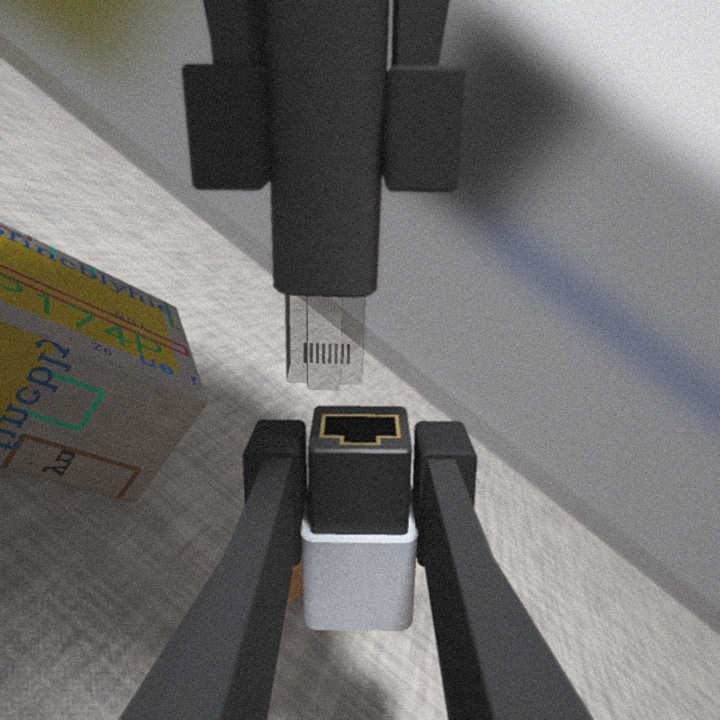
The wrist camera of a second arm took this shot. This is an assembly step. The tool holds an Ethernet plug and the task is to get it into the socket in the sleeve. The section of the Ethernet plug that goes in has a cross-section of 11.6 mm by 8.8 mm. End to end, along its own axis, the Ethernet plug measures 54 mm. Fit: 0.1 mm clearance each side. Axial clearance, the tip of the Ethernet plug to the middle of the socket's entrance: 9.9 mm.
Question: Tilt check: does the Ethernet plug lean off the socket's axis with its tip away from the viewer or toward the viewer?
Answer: Away
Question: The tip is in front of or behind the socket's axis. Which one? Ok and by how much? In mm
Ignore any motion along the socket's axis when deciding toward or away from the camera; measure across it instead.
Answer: In front, 1.4 mm
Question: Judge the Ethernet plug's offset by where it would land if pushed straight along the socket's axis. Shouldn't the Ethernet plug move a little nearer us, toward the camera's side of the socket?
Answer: No
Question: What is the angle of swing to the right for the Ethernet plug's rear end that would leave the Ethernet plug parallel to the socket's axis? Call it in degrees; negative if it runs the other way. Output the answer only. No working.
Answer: -1
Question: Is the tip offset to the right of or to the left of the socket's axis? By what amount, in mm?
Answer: Left, 5.6 mm
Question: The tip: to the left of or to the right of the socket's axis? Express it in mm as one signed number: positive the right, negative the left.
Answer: -5.6
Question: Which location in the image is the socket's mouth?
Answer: (360, 426)
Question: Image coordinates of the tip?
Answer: (325, 375)
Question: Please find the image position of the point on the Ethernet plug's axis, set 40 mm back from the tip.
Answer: (328, 100)
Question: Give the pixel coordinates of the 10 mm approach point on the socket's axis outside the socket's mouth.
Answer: (360, 370)
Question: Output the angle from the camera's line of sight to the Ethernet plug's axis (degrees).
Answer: 64 degrees
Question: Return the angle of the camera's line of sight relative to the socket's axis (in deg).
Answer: 62 degrees
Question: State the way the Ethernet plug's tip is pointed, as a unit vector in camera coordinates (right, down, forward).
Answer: [-0.03, 0.91, 0.42]
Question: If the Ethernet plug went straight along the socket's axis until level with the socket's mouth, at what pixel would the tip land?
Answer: (326, 430)
